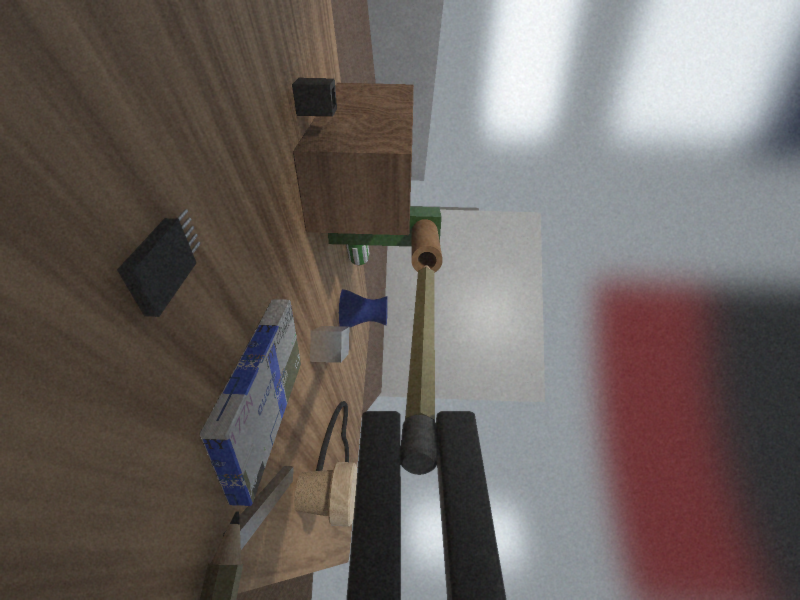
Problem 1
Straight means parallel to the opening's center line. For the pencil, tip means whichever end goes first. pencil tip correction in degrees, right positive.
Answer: -3
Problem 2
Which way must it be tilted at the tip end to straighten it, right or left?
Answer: left
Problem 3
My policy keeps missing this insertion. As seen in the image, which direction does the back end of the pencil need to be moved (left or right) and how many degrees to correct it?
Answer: Right, 3 degrees
